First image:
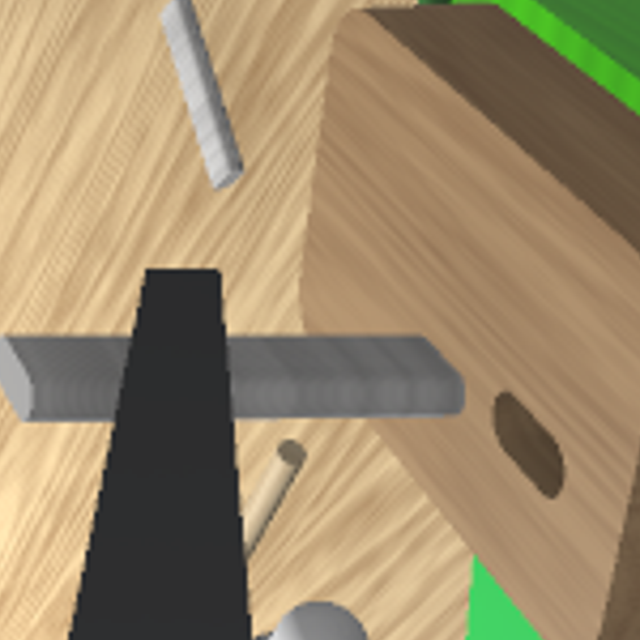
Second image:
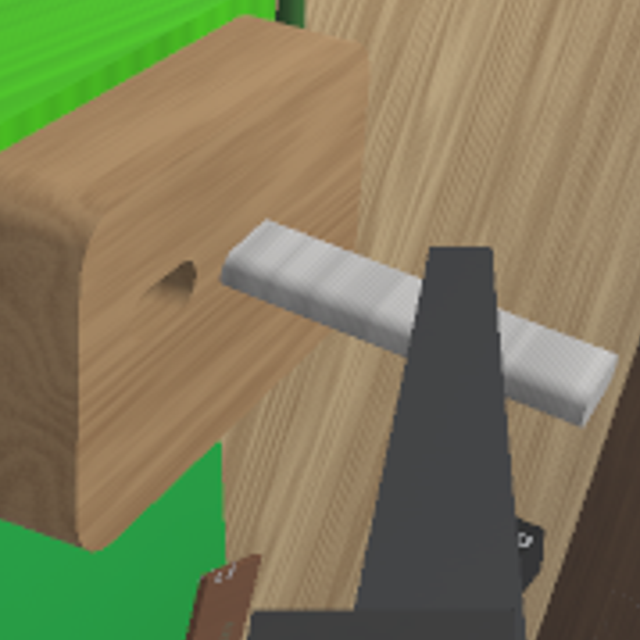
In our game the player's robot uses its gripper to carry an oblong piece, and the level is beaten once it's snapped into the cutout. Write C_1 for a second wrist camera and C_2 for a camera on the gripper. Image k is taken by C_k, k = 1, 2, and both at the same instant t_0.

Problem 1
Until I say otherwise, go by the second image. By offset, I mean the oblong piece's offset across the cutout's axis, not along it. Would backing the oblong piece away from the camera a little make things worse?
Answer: Yes
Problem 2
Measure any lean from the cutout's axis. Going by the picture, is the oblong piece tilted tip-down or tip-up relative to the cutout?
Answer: tip-up
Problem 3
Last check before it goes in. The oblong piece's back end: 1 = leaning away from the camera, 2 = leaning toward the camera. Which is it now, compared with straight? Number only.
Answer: 1
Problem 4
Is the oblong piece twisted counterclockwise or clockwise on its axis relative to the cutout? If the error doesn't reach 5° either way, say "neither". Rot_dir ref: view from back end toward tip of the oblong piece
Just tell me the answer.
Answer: neither
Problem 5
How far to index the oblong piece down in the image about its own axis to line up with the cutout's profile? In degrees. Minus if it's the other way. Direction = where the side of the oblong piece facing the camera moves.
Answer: -3
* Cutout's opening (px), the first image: (527, 443)
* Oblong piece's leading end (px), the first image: (437, 375)
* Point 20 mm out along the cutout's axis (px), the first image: (319, 473)
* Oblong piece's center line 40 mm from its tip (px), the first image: (22, 377)
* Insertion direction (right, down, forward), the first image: [0.92, -0.07, 0.38]
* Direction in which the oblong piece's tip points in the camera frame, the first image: [0.91, 0.04, 0.40]
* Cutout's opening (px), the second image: (164, 301)
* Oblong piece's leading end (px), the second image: (245, 251)
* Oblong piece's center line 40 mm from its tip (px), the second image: (591, 387)
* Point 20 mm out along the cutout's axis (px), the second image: (341, 355)
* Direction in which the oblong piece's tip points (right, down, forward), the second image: [-0.91, -0.33, 0.24]
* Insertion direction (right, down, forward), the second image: [-0.92, -0.24, 0.30]
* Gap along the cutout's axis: 2.2 mm
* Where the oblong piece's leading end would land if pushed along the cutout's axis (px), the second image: (227, 246)
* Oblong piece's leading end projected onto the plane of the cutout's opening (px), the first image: (458, 373)
